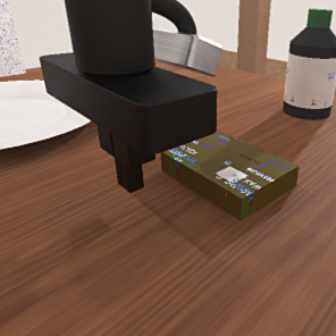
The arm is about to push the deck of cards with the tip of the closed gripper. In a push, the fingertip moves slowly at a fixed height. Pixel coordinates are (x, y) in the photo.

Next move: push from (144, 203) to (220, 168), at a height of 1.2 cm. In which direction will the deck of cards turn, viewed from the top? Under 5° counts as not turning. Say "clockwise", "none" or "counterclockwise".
none
